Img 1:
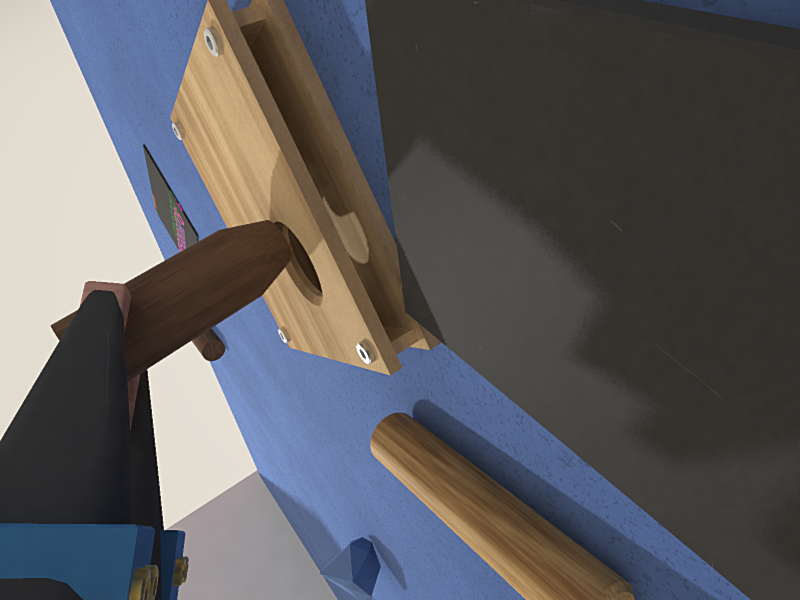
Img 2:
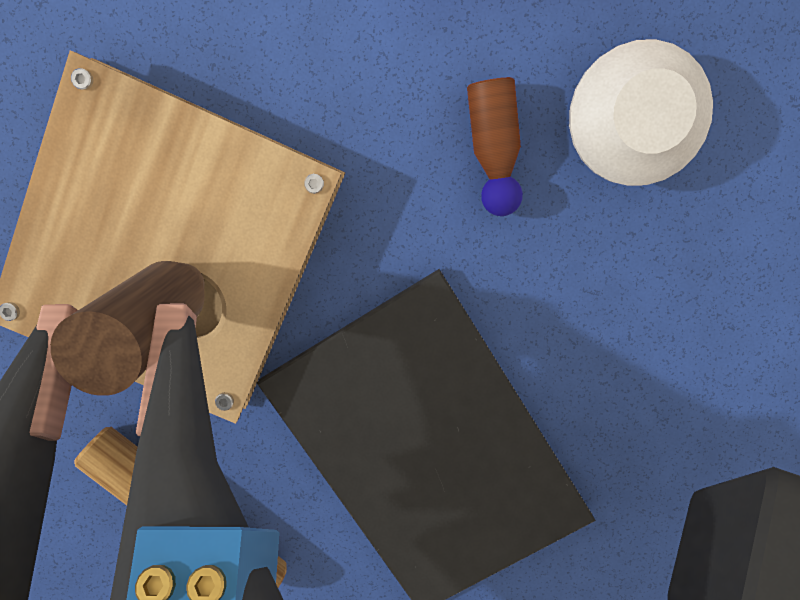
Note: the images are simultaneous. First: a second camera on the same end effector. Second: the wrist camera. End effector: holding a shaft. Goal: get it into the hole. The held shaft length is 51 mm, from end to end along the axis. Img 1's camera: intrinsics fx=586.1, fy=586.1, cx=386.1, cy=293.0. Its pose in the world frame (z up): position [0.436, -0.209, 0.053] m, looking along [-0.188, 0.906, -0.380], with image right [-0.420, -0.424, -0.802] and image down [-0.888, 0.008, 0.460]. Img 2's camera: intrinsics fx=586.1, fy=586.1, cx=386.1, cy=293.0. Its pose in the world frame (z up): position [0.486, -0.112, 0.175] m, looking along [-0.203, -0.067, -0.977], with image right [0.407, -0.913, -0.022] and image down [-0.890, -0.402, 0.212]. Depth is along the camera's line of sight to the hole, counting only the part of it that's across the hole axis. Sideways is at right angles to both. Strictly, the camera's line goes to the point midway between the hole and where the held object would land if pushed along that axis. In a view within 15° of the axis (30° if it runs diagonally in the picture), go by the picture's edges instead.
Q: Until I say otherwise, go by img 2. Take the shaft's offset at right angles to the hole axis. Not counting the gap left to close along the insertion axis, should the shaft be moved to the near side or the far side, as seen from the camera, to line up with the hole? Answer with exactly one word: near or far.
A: far
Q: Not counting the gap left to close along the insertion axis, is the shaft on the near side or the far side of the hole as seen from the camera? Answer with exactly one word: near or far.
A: near
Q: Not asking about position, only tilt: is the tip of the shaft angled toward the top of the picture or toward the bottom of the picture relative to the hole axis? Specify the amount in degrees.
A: Up, 5 degrees
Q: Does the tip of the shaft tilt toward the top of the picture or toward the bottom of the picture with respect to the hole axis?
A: Up
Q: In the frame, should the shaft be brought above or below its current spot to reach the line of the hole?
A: Below
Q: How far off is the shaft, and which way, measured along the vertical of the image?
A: 7 mm toward the top
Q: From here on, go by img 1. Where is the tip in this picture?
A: (278, 240)
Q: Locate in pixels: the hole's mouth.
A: (297, 264)
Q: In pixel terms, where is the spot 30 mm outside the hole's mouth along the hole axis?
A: (179, 324)
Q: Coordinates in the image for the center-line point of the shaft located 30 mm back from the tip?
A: (166, 307)
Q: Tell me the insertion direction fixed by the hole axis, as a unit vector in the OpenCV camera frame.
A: [0.80, -0.46, 0.38]
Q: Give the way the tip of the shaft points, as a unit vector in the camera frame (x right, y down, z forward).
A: [0.75, -0.53, 0.40]
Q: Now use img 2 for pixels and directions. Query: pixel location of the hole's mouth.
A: (187, 308)
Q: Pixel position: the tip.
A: (184, 282)
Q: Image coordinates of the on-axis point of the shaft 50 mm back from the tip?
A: (97, 353)
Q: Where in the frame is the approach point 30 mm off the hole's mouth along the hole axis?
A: (142, 338)
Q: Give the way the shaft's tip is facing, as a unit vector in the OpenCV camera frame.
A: [0.02, -0.30, 0.95]
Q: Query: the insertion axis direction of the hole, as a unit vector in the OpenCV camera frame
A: [0.02, -0.21, 0.98]
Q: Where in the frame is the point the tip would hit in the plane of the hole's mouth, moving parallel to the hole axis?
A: (185, 282)
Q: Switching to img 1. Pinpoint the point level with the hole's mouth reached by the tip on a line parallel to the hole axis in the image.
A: (280, 239)
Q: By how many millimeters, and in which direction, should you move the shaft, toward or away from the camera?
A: 3 mm toward the camera
